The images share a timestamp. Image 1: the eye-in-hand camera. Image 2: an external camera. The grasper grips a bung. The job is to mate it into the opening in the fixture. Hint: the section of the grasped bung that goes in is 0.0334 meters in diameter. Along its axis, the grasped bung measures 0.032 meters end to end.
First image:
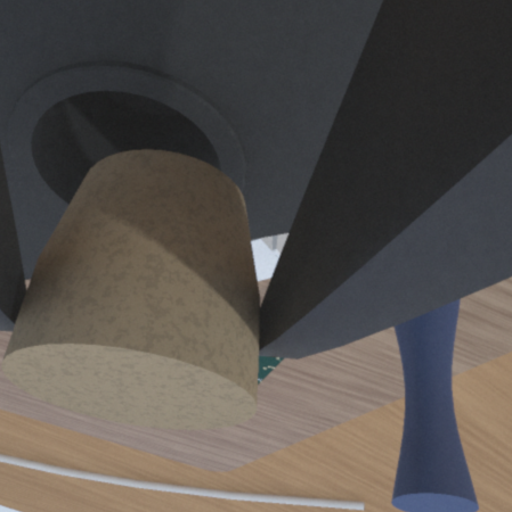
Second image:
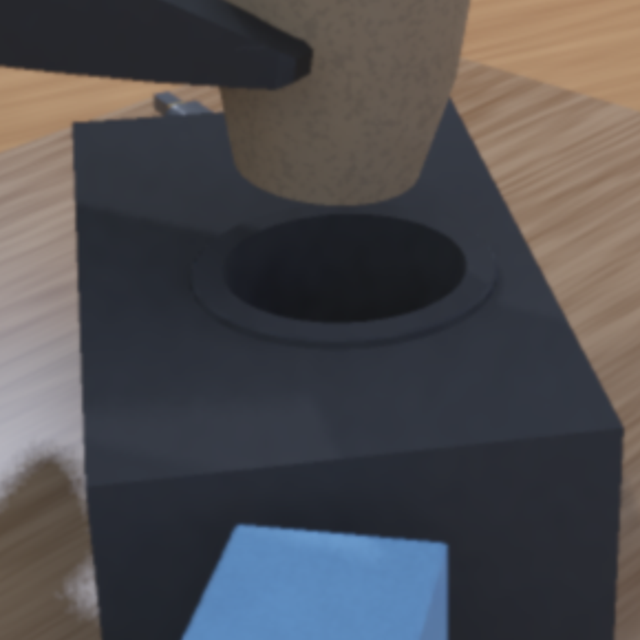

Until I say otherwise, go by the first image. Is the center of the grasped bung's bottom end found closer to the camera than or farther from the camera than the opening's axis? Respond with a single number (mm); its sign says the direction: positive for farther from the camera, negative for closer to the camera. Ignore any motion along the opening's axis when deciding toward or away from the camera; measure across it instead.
-7
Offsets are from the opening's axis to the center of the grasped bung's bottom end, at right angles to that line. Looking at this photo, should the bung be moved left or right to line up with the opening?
It should be moved left.
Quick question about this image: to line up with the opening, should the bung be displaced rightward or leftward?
It should be displaced leftward.
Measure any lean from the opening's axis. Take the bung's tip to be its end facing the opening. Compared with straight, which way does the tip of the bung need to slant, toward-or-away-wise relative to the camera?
Away from the camera
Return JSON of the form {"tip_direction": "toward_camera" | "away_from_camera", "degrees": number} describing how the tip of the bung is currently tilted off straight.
{"tip_direction": "toward_camera", "degrees": 6}
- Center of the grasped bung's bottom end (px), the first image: (163, 202)
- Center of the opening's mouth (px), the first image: (125, 168)
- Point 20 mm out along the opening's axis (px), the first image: (102, 260)
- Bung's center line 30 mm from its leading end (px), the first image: (131, 380)
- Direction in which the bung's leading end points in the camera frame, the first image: [0.15, -0.90, 0.40]
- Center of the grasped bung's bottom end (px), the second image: (327, 163)
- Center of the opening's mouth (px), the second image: (345, 265)
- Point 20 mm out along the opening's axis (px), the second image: (341, 131)
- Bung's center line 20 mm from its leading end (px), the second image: (338, 29)
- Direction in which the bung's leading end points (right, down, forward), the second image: [-0.13, 0.88, 0.47]
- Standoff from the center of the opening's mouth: 11 mm
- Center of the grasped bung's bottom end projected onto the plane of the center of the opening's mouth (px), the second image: (329, 234)
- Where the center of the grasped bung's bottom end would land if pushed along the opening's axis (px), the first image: (174, 151)
